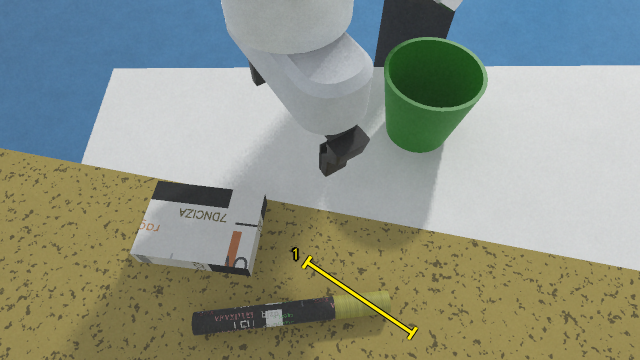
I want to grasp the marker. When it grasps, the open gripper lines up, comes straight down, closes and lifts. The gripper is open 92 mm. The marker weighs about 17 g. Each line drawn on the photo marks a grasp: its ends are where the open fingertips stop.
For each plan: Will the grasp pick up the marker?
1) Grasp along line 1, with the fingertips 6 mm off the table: Yes
